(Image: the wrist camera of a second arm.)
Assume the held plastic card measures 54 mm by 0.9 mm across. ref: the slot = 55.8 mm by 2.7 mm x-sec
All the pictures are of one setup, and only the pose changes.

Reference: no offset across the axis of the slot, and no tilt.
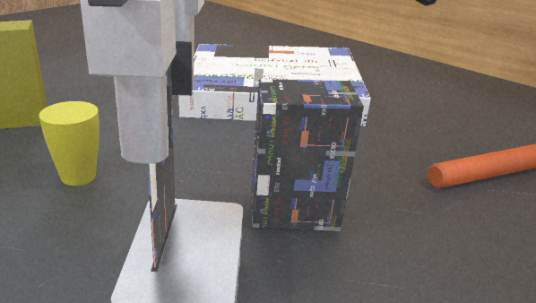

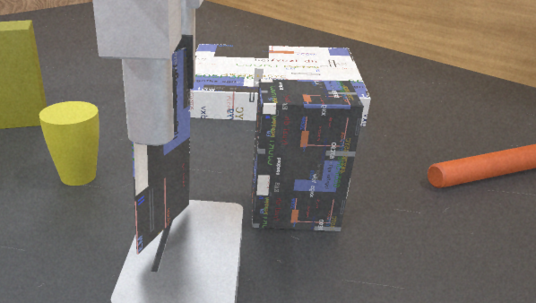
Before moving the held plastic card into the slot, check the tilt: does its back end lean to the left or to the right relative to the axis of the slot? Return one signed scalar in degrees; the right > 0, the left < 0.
2

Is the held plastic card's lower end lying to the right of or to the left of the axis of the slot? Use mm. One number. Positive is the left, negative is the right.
0.0

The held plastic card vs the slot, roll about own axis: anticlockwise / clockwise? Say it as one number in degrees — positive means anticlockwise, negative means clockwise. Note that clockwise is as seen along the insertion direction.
-18
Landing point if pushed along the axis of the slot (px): (165, 234)

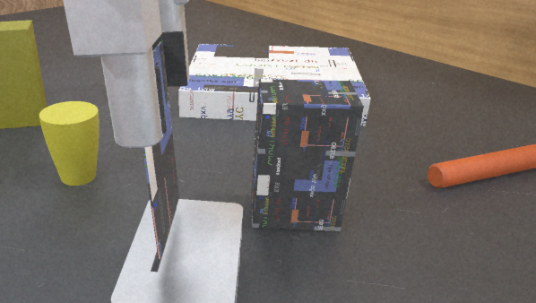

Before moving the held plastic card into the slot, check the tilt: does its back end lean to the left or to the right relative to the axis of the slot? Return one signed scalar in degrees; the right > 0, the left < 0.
-4

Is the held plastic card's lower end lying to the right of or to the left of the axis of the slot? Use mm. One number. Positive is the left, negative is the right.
-2.4

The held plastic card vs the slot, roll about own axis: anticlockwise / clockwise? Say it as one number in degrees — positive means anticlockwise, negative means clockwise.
0
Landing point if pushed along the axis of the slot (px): (170, 234)

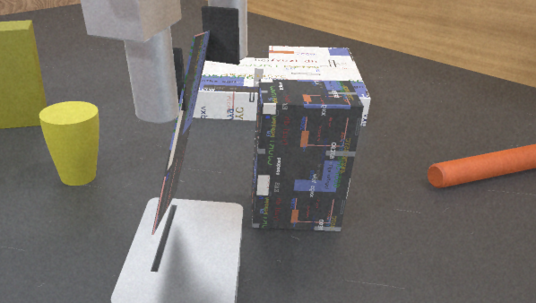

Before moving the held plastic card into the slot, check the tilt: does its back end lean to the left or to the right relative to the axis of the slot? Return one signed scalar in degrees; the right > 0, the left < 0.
13

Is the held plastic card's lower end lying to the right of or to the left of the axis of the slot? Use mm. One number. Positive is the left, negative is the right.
-0.3

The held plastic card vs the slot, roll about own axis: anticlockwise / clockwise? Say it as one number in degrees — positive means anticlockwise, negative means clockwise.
-2
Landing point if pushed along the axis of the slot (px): (166, 237)

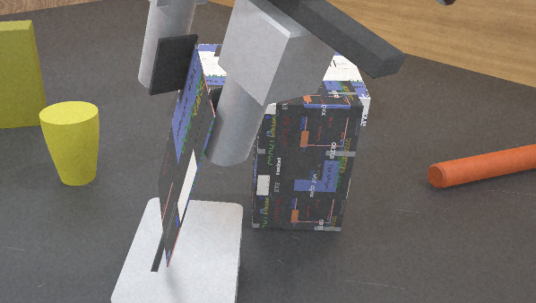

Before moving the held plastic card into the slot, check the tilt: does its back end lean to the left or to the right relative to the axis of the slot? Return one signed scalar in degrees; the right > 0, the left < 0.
12

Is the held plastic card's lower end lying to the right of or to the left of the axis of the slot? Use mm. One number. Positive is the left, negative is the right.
1.1

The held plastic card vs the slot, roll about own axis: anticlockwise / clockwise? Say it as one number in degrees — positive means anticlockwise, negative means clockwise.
17
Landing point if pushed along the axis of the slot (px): (163, 239)

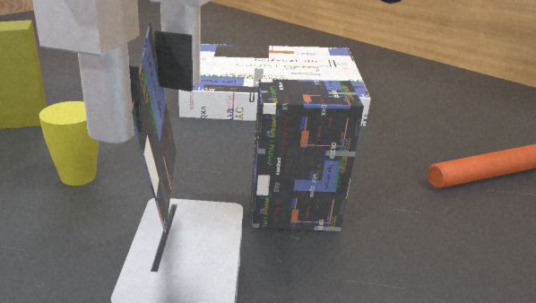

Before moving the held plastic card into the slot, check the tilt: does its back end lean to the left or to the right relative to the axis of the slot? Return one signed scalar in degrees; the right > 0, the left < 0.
-7

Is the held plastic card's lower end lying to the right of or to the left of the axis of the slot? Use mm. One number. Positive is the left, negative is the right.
-3.7

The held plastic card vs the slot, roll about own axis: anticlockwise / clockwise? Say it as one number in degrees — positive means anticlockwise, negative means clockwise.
2
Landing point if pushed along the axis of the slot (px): (171, 208)

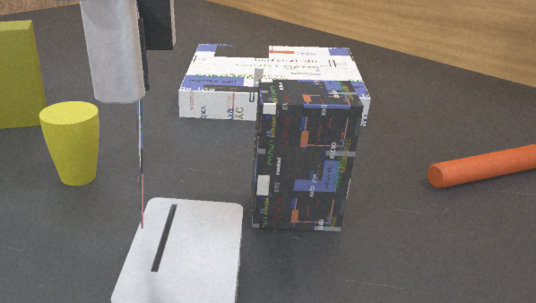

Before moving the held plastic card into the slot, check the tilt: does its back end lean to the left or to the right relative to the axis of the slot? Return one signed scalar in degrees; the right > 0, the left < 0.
3

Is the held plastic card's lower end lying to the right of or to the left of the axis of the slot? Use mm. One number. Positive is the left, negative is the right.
11.6

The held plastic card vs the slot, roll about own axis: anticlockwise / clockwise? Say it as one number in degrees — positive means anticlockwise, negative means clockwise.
15
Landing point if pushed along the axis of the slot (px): (142, 235)

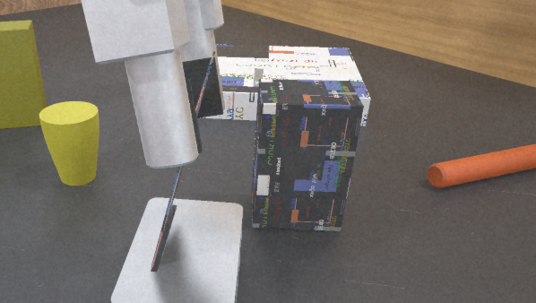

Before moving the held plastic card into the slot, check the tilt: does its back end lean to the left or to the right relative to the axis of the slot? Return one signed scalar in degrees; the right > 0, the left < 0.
11

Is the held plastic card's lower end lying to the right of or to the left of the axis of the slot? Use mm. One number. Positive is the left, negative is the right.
-0.1

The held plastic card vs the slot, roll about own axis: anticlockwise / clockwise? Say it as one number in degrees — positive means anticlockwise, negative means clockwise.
-2
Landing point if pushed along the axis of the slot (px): (165, 234)
